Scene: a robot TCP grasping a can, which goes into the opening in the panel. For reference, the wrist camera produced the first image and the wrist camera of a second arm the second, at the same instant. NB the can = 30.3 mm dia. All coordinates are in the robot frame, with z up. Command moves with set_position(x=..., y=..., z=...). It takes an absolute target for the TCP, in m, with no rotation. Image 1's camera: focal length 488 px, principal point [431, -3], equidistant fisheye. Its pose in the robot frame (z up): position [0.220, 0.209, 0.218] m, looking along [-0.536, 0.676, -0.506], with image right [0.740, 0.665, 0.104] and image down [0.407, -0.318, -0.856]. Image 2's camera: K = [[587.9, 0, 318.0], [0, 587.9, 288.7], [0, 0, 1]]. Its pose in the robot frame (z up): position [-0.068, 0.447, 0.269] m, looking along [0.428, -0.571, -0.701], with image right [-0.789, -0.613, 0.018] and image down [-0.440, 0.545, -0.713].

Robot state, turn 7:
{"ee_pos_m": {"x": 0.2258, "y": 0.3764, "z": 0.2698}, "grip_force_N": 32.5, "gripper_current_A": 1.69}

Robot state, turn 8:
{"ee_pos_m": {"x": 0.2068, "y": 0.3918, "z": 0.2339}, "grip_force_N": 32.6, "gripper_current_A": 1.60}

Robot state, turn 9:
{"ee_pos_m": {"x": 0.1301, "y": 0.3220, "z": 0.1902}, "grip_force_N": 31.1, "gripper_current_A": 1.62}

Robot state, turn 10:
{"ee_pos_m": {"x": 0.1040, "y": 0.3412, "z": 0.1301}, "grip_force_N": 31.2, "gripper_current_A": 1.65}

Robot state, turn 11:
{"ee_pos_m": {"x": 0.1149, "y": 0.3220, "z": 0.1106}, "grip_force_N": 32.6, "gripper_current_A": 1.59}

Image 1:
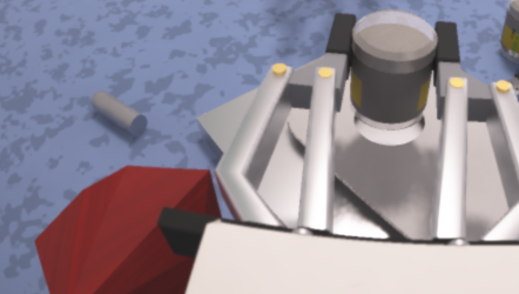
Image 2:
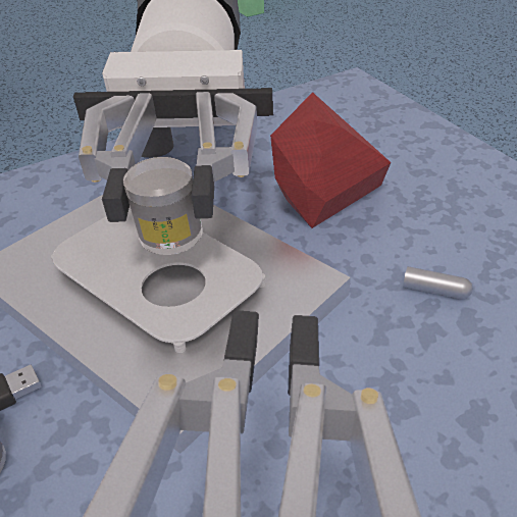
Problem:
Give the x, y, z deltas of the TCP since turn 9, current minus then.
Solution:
{"x": -0.0152, "y": 0.0000, "z": -0.0796}

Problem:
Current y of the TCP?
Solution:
0.3220

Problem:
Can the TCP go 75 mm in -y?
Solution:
set_position(x=0.1149, y=0.2470, z=0.1106)

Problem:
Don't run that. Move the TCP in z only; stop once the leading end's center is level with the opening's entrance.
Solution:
set_position(x=0.1149, y=0.3220, z=0.0911)

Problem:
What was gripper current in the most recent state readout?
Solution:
1.59 A
